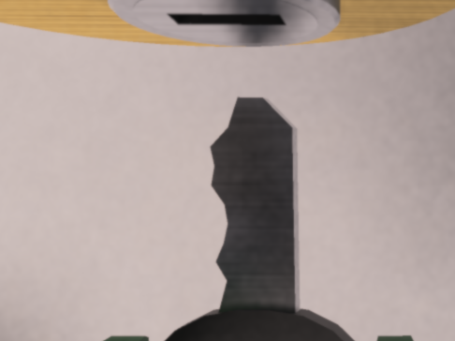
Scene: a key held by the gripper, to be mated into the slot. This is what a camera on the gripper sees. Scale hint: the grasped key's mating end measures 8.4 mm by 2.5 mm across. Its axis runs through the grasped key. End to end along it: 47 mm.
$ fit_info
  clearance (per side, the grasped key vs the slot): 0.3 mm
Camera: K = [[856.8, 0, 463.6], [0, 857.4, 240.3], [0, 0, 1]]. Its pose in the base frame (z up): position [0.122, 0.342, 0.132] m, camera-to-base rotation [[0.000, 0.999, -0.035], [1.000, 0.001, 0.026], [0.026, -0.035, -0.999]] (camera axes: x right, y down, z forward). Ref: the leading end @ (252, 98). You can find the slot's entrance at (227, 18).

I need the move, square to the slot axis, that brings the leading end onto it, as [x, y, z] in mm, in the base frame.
[0.0, 1.9, 17.9]

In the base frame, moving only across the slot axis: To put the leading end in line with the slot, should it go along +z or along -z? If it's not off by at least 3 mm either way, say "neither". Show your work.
Move right ≈ -2.3 mm, along [0.00, 0.97, -0.23]
Move farther from the camera ≈ -17.9 mm, along [0.00, -0.23, -0.97]
z: -2.3 × -0.23 + -17.9 × -0.97 = 17.9 mm
=> +z

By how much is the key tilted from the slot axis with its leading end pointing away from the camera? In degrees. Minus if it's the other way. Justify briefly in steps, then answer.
If it were straight, the key would be seen about 79° from end-on
It's seen about 86° from end-on
Its back end leans 86 - 79 = 7° farther from the camera, so its leading end points closer to the camera
=> -7

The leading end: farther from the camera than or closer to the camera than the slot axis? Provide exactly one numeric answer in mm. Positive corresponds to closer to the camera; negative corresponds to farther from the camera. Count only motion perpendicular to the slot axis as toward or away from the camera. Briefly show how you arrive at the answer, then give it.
Leading end at (252, 98), slot at (227, 18)
Gap along the axis ≈ 2.8 mm
Pushed straight in, it lands at (253, 70)
Its miss has a component of 49.2 px farther from the camera
Scale that way ≈ 2.75 px/mm
Offset = 49.2 / 2.75 = 17.9 mm
=> -17.9

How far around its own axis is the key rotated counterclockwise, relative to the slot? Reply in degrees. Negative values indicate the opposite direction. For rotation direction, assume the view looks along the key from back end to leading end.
1

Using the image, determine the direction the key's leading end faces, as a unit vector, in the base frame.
[-0.99, 0.00, 0.13]

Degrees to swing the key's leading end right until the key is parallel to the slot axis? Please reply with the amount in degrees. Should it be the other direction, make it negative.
2

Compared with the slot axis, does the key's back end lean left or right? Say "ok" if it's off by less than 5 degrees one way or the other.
ok
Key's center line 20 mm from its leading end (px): (257, 292)
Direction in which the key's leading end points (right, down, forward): [0.00, -1.00, -0.10]
